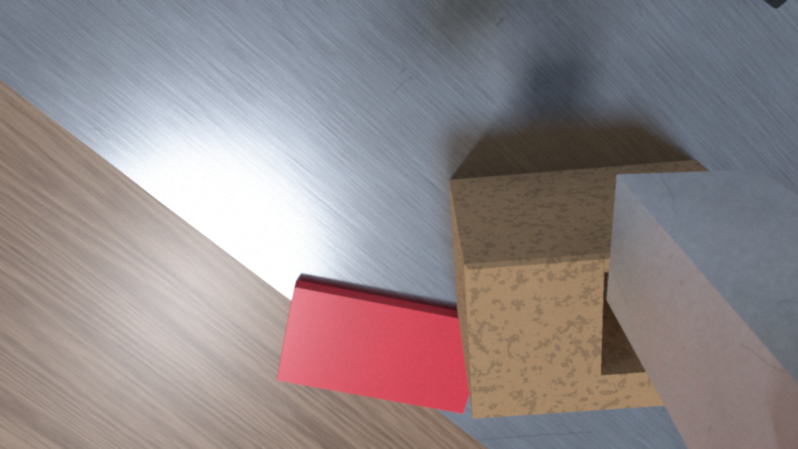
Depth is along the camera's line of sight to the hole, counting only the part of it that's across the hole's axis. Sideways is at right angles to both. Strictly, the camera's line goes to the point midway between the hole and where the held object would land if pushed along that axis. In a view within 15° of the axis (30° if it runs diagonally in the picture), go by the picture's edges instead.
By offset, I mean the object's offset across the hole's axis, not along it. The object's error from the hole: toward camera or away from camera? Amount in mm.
Toward camera, 29 mm.
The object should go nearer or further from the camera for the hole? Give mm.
Further, 29 mm.
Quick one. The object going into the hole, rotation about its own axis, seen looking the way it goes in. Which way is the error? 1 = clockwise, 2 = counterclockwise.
1
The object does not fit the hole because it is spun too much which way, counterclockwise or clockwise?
clockwise
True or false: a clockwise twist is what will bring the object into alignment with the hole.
False
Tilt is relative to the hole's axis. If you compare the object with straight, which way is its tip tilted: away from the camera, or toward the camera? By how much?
Away from the camera, 2 degrees
